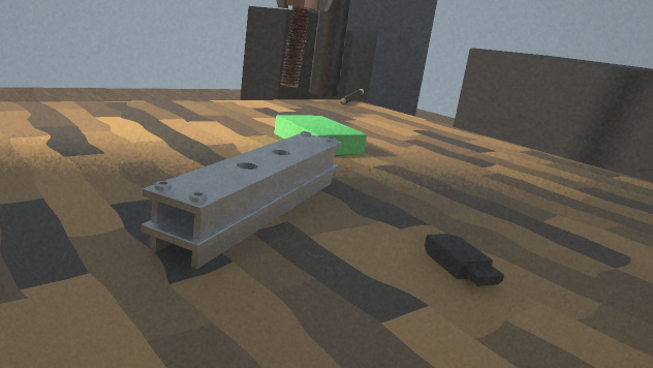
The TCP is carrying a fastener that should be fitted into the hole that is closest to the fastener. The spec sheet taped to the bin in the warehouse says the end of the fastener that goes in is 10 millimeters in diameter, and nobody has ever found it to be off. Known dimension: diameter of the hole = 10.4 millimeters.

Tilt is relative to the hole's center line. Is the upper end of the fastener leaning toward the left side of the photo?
No

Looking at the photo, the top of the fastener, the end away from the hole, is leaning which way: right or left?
right

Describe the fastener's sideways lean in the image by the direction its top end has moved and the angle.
Right, 3°
